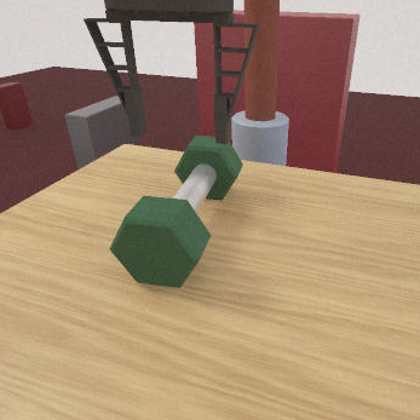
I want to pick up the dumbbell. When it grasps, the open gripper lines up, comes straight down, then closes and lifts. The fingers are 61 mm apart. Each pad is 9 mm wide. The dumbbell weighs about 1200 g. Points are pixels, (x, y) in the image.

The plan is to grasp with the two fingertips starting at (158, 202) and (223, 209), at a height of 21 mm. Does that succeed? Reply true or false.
true
